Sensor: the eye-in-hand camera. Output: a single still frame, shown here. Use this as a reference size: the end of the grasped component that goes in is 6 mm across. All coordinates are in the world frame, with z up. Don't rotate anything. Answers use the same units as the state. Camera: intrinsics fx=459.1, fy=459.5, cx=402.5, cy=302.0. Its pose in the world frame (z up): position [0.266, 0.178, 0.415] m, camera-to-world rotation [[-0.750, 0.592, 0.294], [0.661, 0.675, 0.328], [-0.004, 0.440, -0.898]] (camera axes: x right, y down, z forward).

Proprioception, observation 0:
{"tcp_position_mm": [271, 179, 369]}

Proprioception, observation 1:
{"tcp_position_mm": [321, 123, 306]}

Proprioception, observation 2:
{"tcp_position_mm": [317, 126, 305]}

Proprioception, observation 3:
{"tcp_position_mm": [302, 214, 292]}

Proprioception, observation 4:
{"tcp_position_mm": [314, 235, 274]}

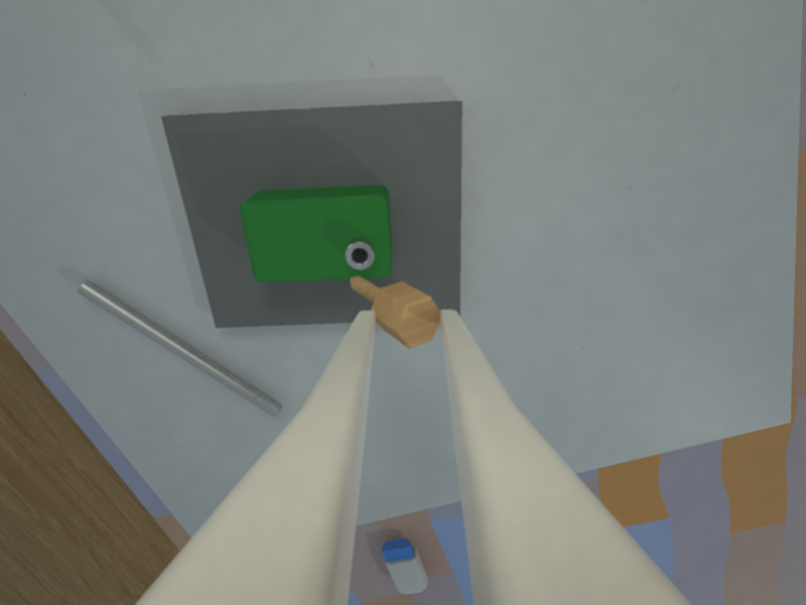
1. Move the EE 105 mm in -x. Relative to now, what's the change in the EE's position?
[-105, 0, 0]
